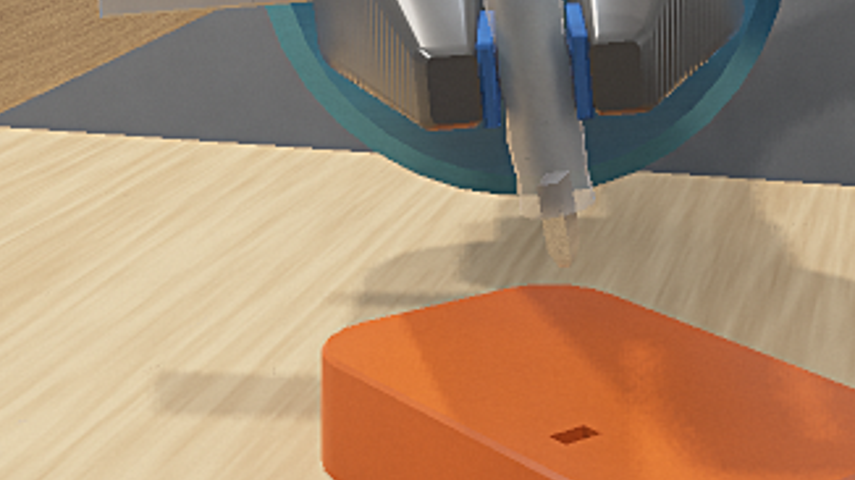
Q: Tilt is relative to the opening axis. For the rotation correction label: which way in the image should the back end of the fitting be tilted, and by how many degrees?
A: Right, 10°
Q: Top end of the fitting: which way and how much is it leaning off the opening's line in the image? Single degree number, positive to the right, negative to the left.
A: -10°
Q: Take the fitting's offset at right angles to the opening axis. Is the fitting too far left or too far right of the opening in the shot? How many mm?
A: Left, 1.3 mm
